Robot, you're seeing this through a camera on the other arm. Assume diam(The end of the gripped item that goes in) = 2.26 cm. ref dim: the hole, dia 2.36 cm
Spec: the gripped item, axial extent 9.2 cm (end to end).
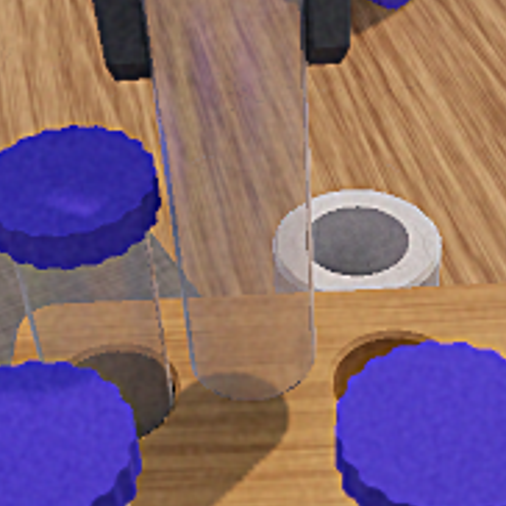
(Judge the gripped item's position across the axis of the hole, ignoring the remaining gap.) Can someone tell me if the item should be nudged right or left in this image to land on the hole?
It should be nudged right.
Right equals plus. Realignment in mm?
26 mm
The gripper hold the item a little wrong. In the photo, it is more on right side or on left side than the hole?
Left side
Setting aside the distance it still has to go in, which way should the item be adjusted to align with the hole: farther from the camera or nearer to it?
Farther
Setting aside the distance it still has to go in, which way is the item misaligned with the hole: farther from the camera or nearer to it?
Nearer
